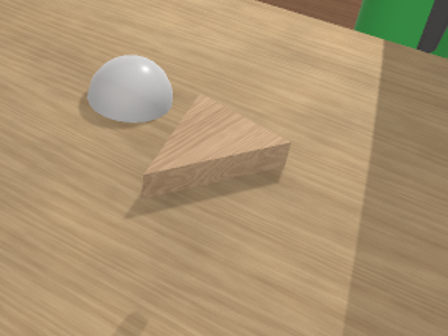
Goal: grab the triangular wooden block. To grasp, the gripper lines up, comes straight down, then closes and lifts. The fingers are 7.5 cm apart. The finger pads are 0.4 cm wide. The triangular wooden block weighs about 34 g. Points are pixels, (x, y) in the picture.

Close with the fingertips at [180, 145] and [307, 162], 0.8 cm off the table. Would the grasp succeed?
No
